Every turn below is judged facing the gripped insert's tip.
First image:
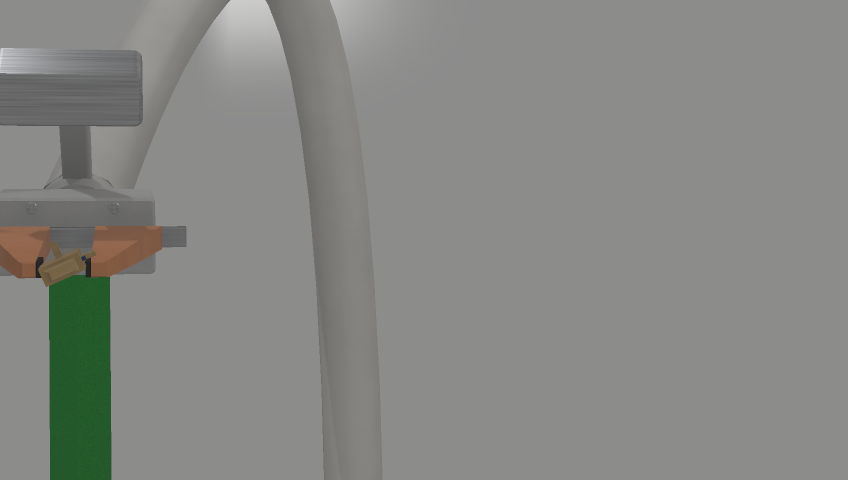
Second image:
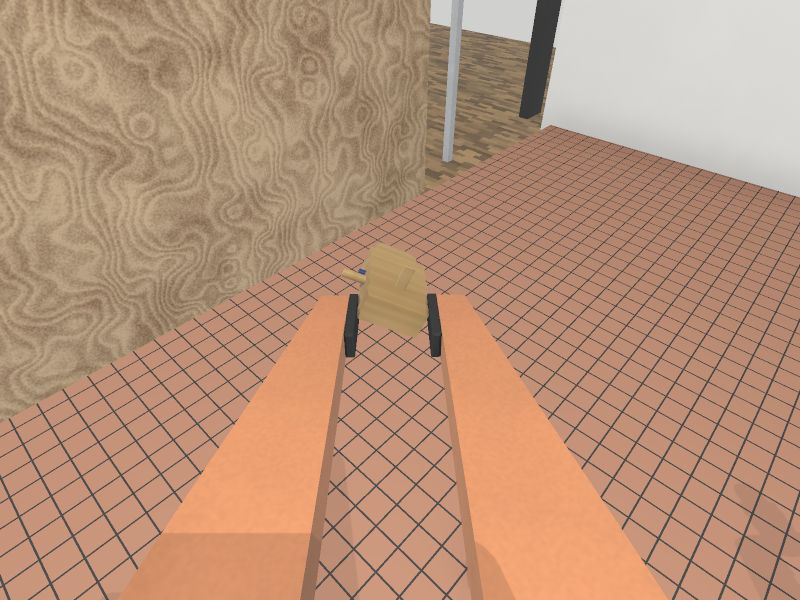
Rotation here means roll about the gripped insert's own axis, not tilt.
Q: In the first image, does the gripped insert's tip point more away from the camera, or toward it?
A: toward
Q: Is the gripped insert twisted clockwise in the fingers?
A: no
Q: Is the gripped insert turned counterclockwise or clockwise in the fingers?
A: counterclockwise
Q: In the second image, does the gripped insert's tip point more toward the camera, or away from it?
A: away
